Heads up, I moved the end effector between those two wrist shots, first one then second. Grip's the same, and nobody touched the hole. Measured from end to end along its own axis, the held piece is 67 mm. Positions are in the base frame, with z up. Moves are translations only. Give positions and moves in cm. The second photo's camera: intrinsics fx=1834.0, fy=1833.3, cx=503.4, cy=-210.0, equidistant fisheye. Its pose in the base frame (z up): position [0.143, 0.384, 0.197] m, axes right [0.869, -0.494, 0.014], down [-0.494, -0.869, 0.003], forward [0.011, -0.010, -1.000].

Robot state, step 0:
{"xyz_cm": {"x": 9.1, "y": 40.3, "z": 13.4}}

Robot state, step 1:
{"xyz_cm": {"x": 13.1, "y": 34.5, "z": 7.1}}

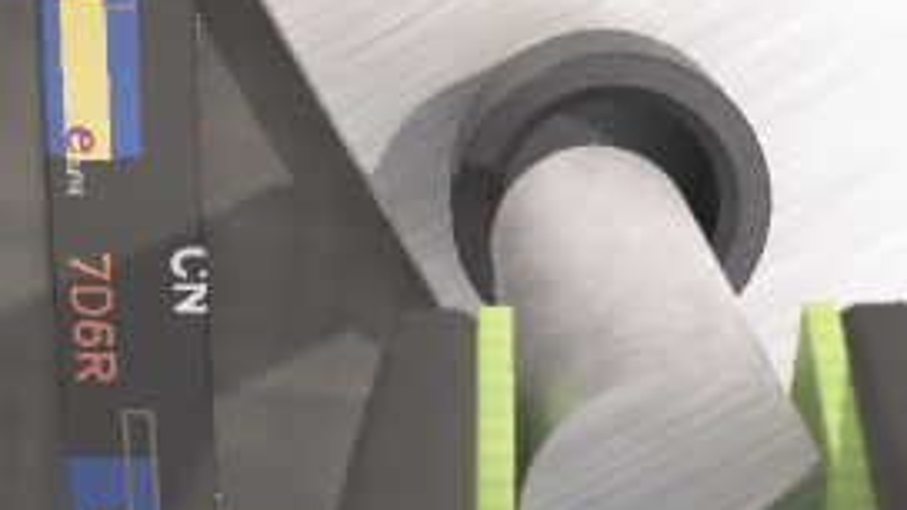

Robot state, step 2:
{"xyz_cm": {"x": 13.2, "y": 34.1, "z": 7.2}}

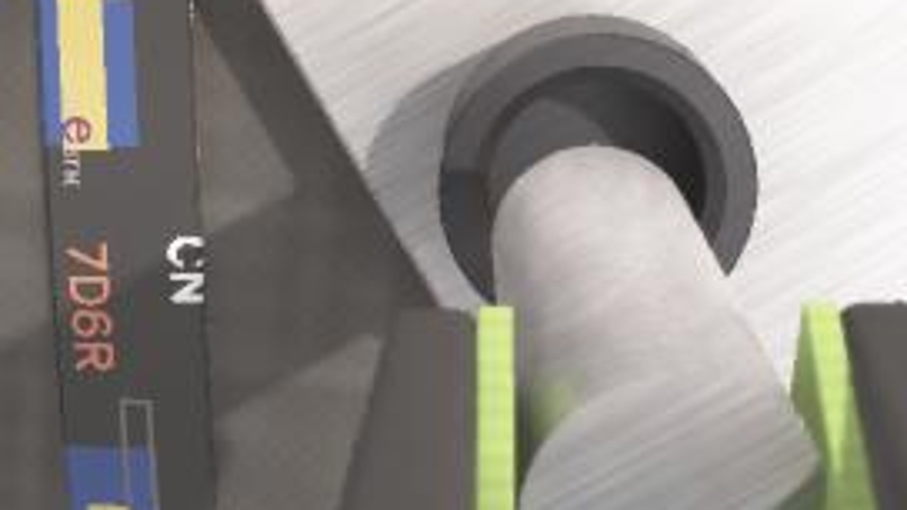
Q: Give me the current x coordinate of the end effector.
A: 13.2 cm

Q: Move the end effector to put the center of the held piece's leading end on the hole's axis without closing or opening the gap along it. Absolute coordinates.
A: {"x": 13.4, "y": 34.0, "z": 7.2}

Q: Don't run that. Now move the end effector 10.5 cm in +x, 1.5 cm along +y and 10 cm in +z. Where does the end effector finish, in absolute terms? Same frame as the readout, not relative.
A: {"x": 23.7, "y": 35.6, "z": 17.2}

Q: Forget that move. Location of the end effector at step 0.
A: {"x": 9.1, "y": 40.3, "z": 13.4}
